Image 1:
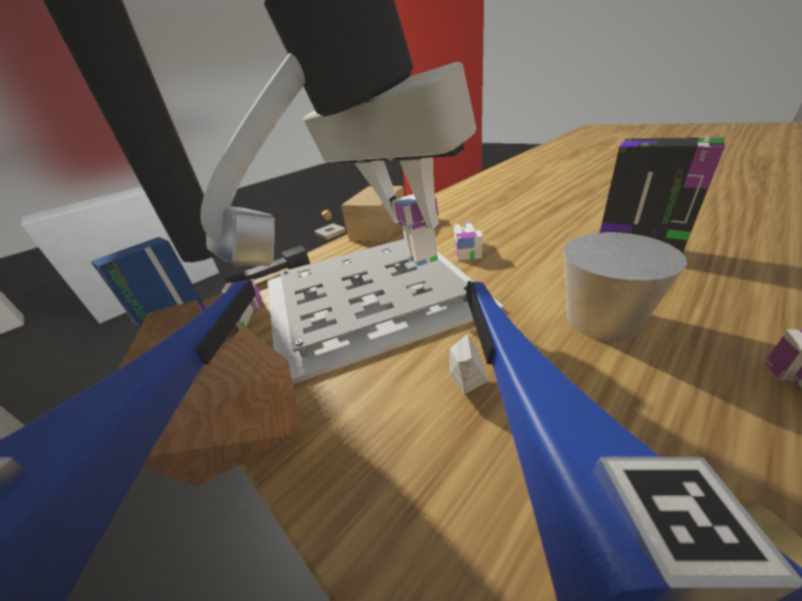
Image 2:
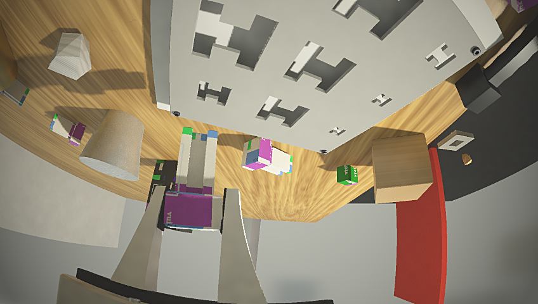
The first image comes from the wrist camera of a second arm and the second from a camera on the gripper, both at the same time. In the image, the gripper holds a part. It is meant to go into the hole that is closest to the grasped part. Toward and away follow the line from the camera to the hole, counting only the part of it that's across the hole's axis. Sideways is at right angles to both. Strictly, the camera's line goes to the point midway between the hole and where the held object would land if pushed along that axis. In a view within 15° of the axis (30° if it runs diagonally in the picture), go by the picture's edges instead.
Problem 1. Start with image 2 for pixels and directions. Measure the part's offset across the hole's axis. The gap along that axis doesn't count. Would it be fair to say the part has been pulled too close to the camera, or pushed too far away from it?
pushed
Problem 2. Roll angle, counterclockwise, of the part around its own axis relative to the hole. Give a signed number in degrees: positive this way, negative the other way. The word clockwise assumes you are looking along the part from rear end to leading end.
+0.7
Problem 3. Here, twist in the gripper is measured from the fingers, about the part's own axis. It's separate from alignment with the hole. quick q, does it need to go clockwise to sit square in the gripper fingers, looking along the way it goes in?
no
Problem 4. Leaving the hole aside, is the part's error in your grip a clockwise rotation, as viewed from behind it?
Yes
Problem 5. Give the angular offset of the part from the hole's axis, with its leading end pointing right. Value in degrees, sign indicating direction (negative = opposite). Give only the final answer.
-6.3
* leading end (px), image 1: (423, 260)
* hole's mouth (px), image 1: (419, 288)
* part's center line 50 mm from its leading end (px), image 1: (413, 199)
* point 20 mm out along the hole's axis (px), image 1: (417, 268)
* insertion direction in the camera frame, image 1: [0.12, 0.82, 0.55]
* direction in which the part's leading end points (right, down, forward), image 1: [0.18, 0.86, 0.47]
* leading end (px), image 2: (199, 135)
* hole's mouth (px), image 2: (212, 94)
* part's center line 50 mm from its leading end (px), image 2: (192, 227)
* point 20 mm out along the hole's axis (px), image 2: (205, 122)
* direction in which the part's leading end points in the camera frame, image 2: [-0.03, -0.92, 0.39]
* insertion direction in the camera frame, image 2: [0.09, -0.91, 0.40]
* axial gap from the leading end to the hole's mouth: 2.6 cm
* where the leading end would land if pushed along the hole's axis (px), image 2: (209, 98)
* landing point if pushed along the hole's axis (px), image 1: (425, 287)
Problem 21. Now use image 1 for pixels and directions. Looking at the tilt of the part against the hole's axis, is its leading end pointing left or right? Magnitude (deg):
right, 3.9°
